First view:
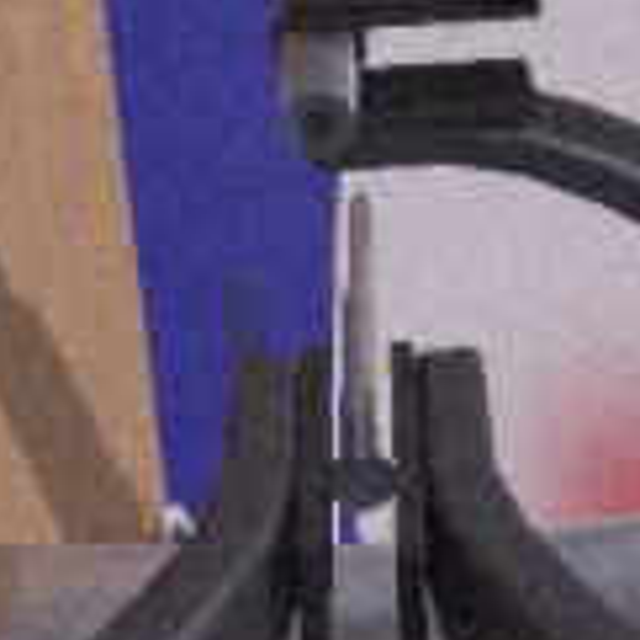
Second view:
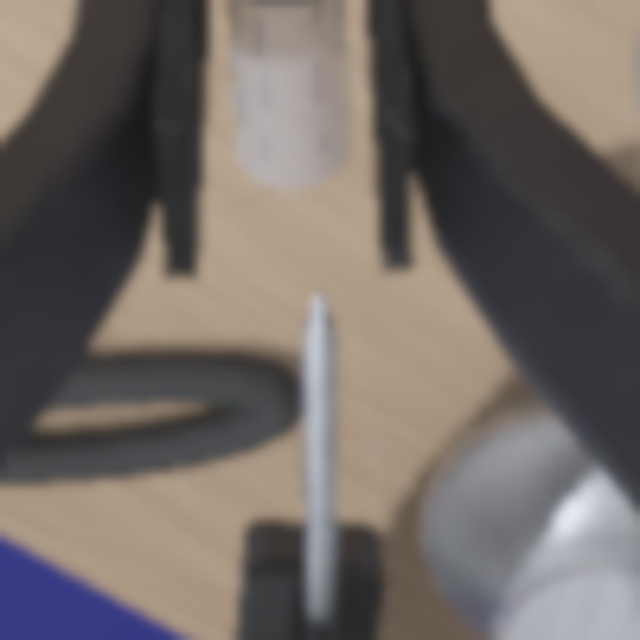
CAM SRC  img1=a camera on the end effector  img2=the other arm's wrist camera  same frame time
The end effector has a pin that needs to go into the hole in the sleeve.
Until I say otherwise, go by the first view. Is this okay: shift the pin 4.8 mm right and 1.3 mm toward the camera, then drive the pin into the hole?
No. That move goes the wrong way. Move the pin 4.8 mm left and 1.3 mm toward the camera. Then guide it straight in.
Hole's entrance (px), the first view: (317, 126)
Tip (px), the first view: (360, 187)
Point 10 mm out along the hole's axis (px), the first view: (316, 173)
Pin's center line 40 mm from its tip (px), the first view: (361, 422)
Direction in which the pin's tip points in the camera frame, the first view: [-0.01, -0.52, 0.85]
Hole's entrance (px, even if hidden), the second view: (294, 150)
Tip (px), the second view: (320, 294)
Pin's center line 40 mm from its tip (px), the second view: (322, 629)
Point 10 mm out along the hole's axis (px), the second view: (298, 246)
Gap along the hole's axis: 10.5 mm
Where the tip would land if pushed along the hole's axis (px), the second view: (315, 191)
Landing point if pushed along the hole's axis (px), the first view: (359, 136)
